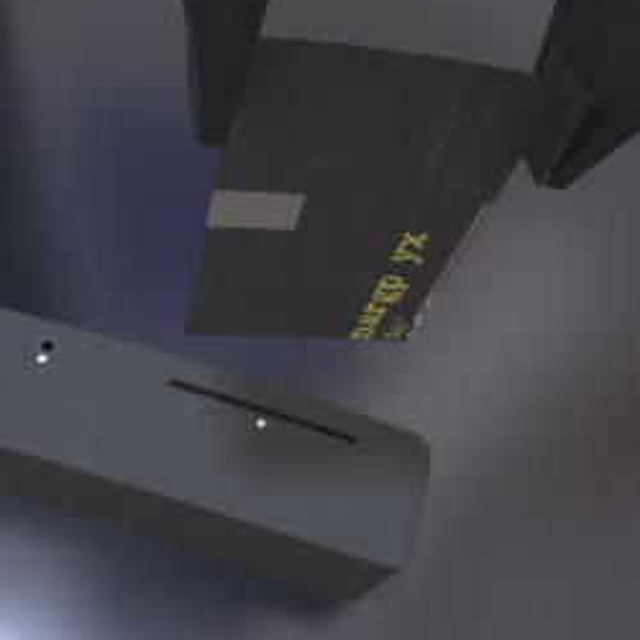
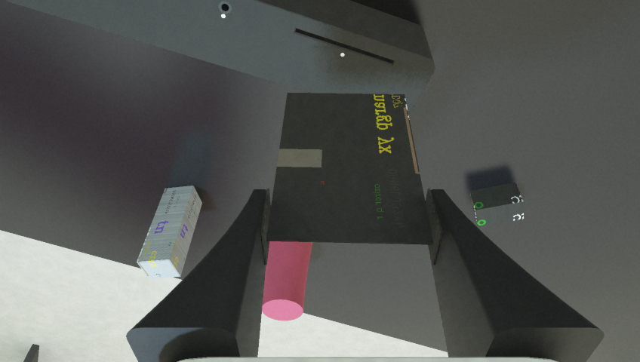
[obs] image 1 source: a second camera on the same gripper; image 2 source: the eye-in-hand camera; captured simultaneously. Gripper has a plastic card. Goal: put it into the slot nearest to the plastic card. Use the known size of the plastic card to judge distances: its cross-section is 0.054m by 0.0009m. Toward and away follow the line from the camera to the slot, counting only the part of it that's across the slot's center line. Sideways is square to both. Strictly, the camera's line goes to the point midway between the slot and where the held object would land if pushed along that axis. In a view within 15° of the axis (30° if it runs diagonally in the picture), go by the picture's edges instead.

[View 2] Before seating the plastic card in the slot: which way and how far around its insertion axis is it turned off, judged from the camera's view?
counterclockwise 19°
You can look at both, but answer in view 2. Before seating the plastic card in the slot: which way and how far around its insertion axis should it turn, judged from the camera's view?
clockwise 19°
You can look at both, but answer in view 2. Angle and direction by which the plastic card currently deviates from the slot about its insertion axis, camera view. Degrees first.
19° counterclockwise
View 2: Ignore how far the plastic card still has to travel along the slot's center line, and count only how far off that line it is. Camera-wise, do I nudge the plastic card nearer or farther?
nearer
